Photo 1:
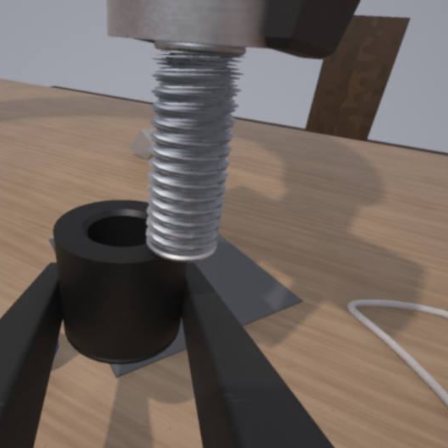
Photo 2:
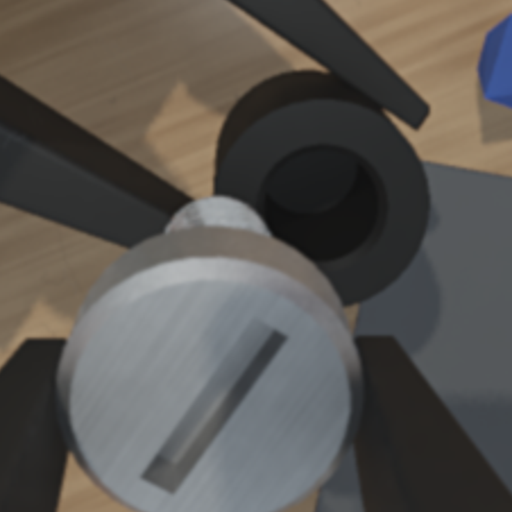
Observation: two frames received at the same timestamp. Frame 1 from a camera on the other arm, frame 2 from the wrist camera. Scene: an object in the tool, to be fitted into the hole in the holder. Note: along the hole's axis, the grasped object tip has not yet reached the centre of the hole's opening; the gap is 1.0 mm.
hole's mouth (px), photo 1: [123, 226]
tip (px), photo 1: [181, 244]
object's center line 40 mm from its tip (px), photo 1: [201, 33]
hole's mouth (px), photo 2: [322, 209]
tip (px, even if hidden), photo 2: [218, 245]
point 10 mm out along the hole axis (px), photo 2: [329, 230]
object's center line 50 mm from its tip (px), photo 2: [212, 408]
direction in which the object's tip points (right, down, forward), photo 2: [-0.12, -0.36, 0.92]
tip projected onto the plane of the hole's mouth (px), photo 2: [218, 243]
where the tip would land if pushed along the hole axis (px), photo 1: [180, 247]
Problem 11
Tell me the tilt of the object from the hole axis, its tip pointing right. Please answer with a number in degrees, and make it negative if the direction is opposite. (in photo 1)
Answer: 0.0
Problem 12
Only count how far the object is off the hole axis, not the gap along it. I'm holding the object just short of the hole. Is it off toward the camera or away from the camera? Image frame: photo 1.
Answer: It's off toward the camera.
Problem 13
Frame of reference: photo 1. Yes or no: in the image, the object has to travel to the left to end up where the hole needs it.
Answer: Yes
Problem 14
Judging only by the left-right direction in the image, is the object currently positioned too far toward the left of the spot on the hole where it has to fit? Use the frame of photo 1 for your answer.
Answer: No
